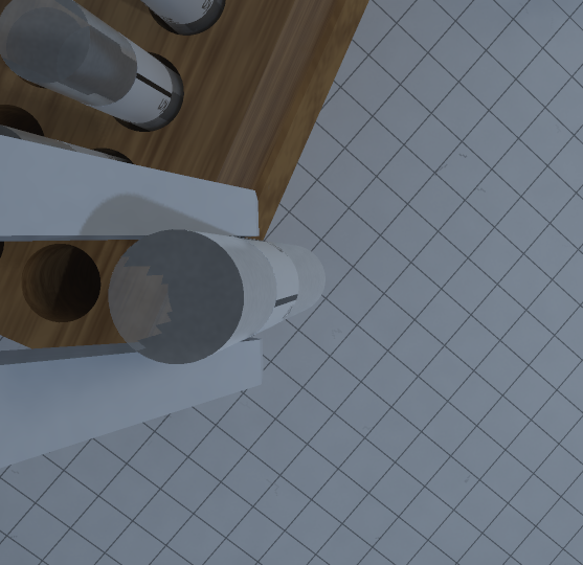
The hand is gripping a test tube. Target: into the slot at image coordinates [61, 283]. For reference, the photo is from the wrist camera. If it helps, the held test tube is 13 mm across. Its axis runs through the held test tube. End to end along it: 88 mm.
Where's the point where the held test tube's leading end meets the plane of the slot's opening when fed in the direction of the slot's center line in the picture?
[293, 278]
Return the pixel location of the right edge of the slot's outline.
[100, 283]
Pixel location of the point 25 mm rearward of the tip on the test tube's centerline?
[272, 281]
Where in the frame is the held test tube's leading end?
[292, 278]
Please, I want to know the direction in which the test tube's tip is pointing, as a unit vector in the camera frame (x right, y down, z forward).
[-0.02, -0.02, 1.00]
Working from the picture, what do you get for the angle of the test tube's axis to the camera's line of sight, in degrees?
7
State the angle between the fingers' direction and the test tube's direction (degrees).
55
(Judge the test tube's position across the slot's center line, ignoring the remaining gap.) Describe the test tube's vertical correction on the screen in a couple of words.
Move it down
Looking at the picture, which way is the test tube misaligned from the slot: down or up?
Up
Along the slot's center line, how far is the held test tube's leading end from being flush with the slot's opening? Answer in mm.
1.9 mm
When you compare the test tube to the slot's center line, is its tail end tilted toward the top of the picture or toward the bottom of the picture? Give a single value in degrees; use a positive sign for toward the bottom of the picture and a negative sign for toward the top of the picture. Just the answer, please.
-1
